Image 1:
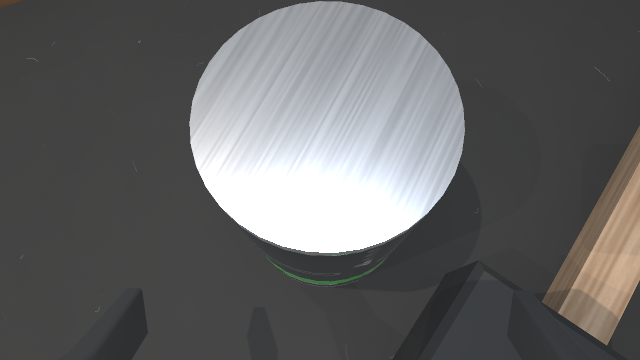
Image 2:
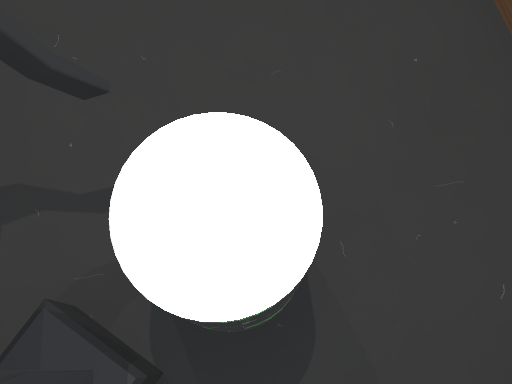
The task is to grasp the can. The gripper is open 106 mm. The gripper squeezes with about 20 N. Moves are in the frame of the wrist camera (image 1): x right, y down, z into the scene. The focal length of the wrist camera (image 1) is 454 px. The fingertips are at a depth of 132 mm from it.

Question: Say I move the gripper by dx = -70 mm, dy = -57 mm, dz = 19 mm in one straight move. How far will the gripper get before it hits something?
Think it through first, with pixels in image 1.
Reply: Path of the gripper's tip: (326, 313) to (113, 126)
Height above the table: 84 mm to 84 mm
After 33 mm, a finger hits the can at (420, 219).
Answer: About 33 mm

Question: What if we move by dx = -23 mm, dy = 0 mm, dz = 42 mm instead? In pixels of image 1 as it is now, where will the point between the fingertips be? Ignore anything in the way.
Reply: (265, 281)

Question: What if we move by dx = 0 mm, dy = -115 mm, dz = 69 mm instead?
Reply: (324, 8)

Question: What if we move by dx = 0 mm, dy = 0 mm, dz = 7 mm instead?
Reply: (325, 306)

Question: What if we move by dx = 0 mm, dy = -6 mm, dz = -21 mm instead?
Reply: (327, 313)

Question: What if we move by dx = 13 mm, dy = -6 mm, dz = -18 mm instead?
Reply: (379, 311)

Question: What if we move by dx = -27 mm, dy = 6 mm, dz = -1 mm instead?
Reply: (232, 336)
